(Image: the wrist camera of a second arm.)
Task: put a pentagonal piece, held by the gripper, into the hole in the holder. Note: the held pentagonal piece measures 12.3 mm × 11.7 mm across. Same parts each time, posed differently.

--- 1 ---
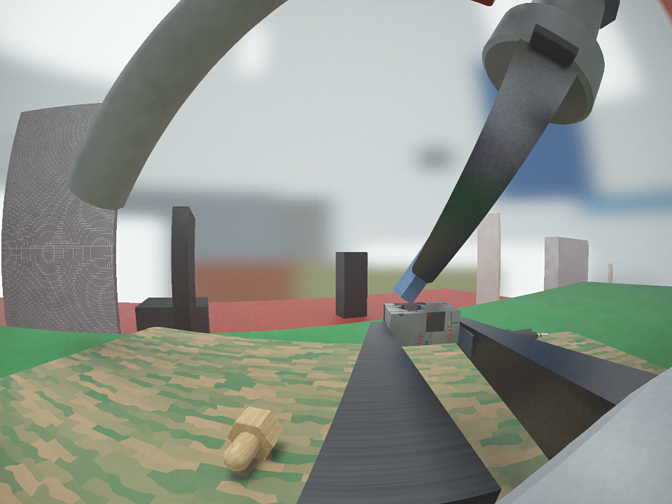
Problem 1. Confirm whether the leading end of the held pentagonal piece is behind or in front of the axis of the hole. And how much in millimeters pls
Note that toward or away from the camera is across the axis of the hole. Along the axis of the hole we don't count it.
In front, 3.0 mm

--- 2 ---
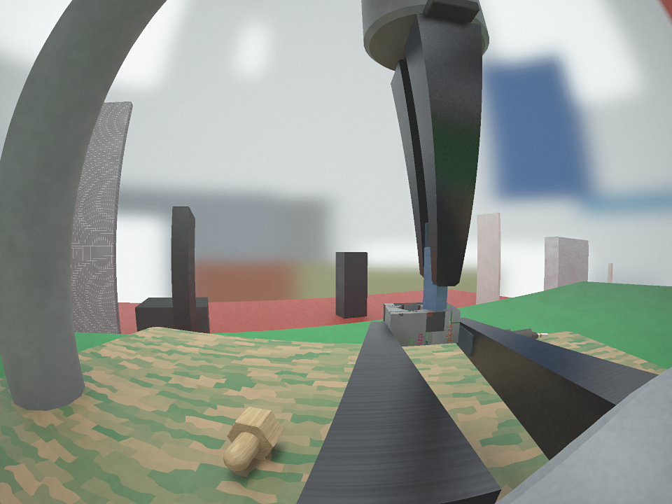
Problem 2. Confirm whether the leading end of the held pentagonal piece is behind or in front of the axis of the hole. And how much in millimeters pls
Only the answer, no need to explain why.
In front, 1.3 mm

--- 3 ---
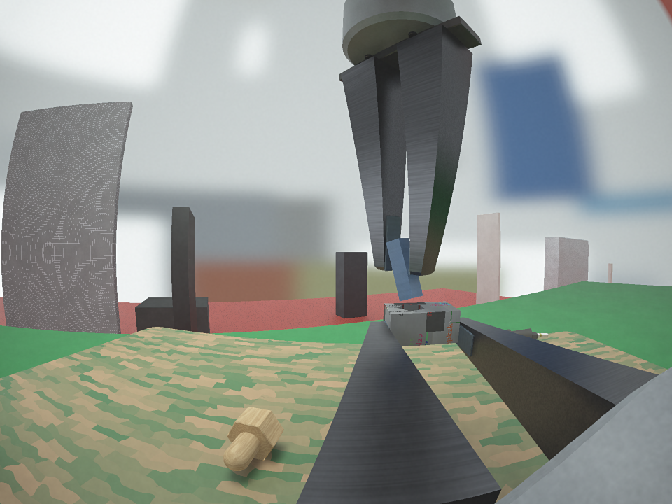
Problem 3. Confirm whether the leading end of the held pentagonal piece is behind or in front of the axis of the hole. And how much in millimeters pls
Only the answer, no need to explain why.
In front, 1.8 mm

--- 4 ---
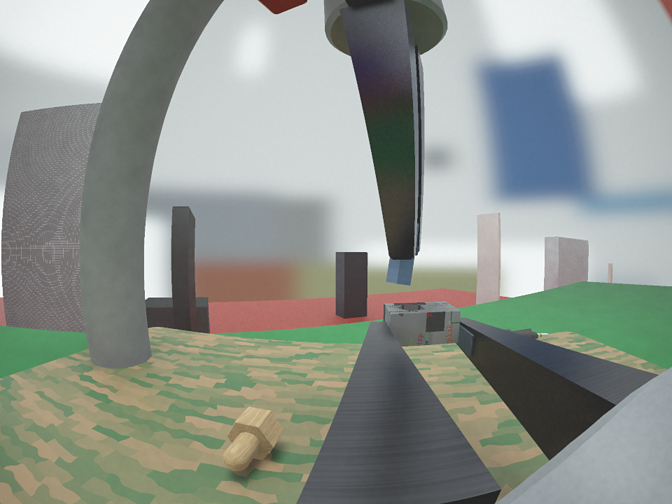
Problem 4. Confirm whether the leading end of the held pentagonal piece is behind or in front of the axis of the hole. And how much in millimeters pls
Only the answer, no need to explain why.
In front, 4.3 mm
